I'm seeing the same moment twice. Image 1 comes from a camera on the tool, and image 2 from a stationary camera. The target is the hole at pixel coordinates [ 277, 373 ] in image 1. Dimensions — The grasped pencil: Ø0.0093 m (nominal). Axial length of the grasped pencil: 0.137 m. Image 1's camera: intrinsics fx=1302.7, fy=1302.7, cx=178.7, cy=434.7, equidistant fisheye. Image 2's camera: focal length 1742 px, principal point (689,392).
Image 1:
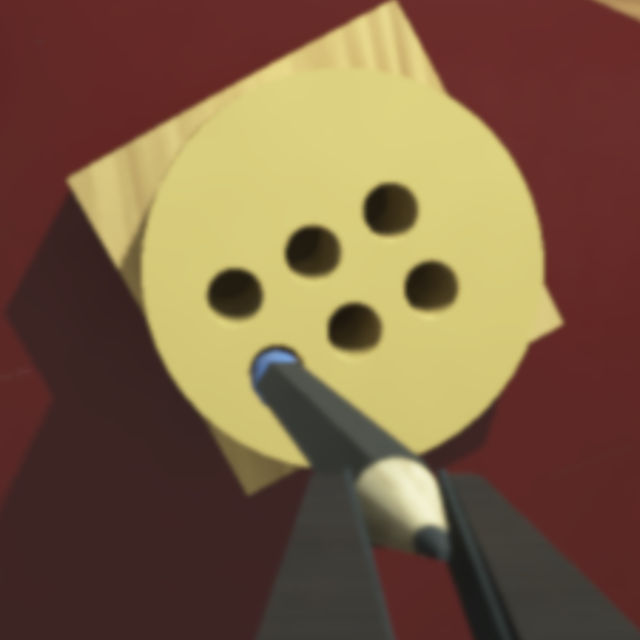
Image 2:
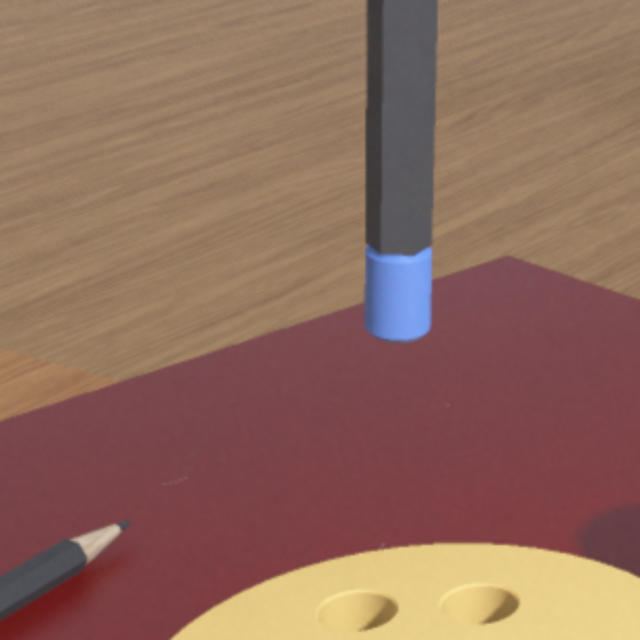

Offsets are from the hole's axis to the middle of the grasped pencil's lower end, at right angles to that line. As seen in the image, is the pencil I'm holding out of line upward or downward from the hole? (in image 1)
upward
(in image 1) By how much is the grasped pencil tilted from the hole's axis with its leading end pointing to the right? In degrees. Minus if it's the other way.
-1
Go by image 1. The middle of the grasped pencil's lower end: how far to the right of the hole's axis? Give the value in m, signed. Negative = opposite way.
-0.004
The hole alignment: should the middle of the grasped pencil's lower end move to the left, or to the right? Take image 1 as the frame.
Right
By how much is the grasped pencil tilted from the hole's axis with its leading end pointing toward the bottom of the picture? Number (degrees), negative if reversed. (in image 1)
5
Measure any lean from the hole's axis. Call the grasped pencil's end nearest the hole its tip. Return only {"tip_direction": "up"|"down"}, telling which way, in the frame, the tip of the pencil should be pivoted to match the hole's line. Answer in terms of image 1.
{"tip_direction": "up"}
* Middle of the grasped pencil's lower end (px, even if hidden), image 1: (275,377)
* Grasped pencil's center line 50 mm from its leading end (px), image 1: (308,411)
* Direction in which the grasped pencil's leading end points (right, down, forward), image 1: [-0.02, -0.14, 0.99]
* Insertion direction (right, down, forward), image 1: [0.00, -0.23, 0.97]
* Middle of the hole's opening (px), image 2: (357,610)
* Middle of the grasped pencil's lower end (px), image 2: (397,332)
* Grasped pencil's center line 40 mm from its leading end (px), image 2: (401,61)
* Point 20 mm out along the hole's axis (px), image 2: (348,494)
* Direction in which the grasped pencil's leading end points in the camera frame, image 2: [-0.09, 0.89, 0.45]
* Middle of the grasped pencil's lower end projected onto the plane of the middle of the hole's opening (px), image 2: (414,608)
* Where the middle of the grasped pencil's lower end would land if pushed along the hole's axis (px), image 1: (259,336)
